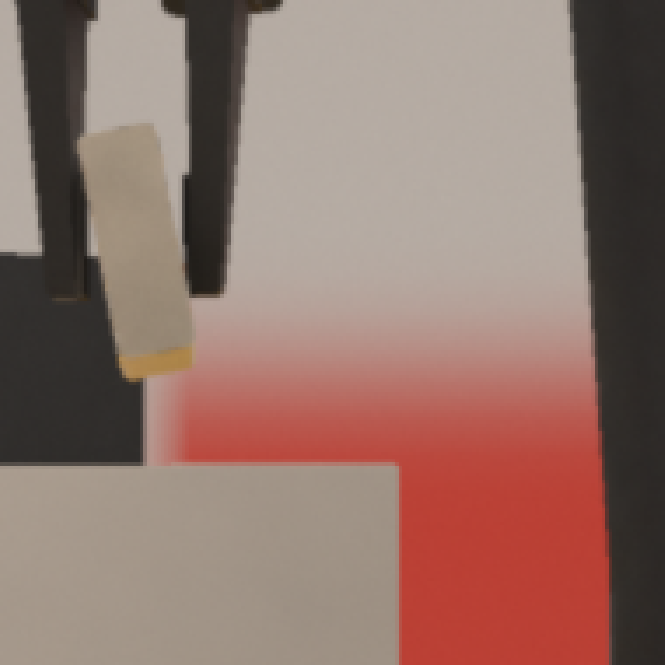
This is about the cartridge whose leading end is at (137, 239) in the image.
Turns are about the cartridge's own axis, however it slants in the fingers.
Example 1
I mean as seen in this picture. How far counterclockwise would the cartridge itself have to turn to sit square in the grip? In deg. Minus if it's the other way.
-11
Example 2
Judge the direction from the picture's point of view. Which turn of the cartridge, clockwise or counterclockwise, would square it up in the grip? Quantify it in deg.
Clockwise, 11°
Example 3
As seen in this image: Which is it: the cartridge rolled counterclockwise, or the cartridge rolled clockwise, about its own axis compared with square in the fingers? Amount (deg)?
Counterclockwise, 11°
